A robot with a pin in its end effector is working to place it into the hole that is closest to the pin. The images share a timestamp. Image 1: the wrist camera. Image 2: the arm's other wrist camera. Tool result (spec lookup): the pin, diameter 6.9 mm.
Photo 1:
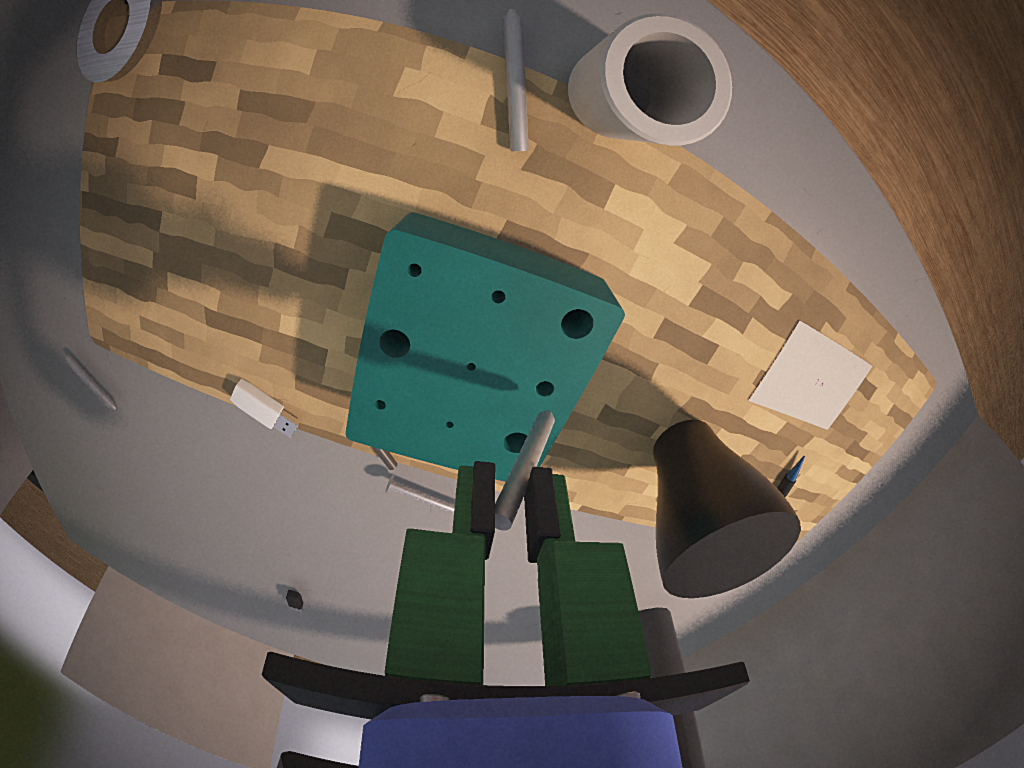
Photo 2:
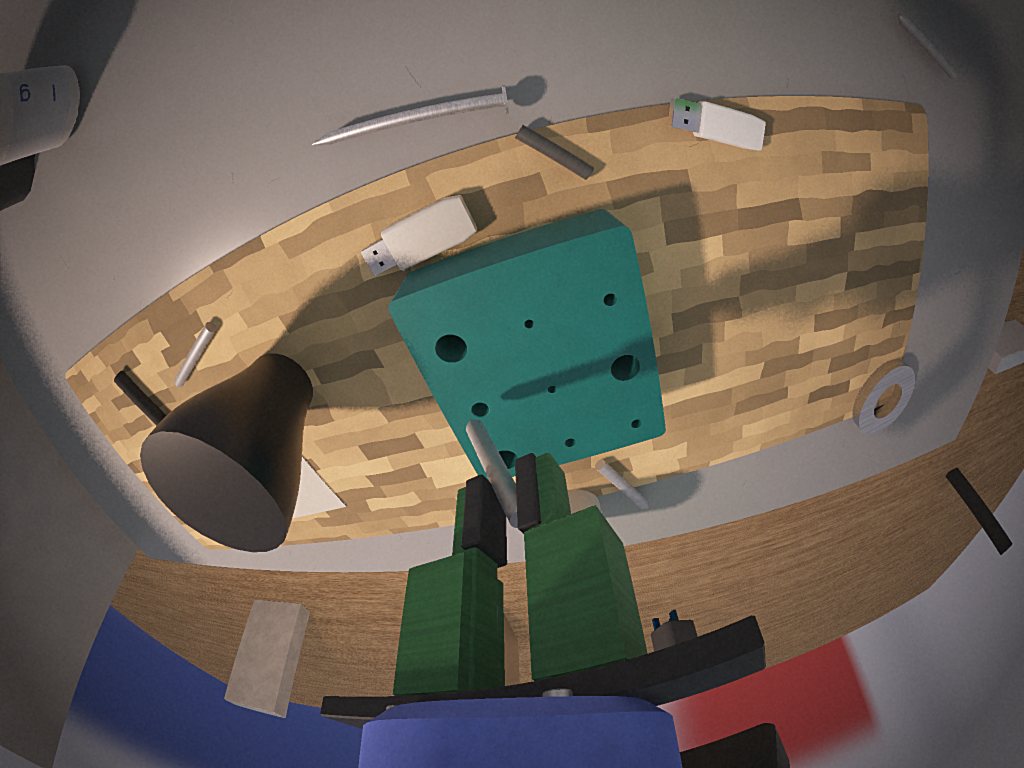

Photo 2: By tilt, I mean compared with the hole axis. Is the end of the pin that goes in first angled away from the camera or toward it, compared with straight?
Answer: away
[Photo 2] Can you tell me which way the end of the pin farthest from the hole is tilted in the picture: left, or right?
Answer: Right
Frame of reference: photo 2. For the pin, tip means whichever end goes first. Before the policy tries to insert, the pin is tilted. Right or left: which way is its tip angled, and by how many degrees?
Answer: Left, 15.9 degrees
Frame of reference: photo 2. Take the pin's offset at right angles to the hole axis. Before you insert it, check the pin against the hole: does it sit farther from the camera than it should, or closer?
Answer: Closer
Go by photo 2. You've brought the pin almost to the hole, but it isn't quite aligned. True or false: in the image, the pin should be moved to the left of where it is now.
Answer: False
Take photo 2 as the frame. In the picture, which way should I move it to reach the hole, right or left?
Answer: right
